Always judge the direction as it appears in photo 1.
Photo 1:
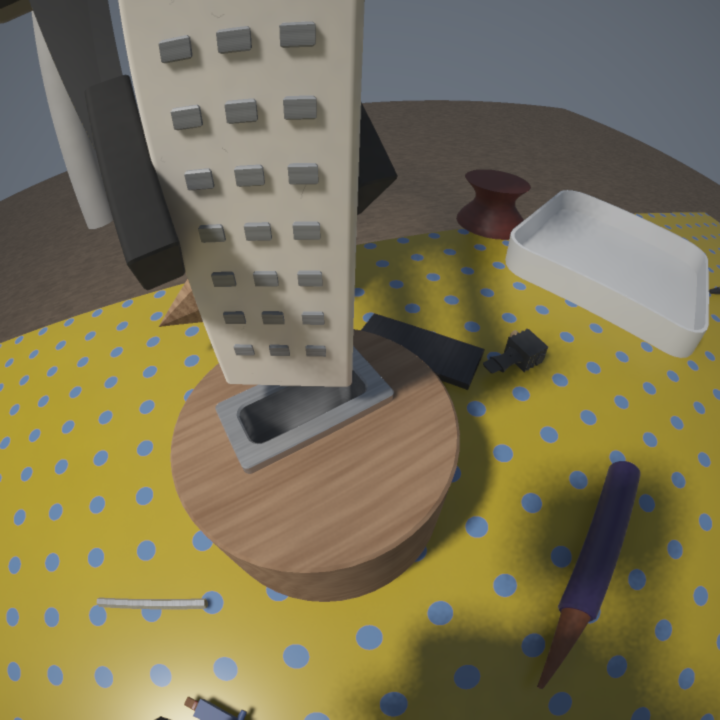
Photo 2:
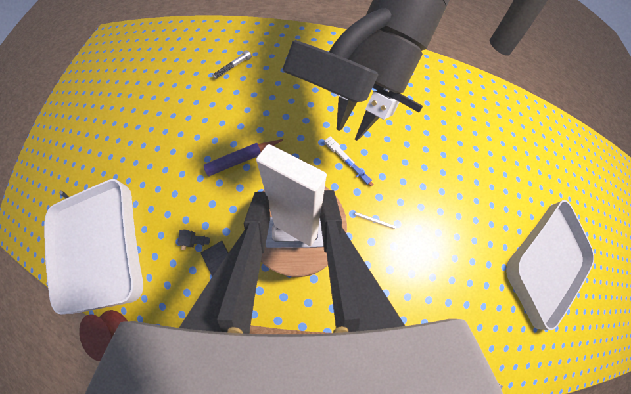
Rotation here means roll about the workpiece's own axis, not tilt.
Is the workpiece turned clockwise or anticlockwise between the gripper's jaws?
Clockwise
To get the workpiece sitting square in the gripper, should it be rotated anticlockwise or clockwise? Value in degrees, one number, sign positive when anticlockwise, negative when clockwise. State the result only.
32
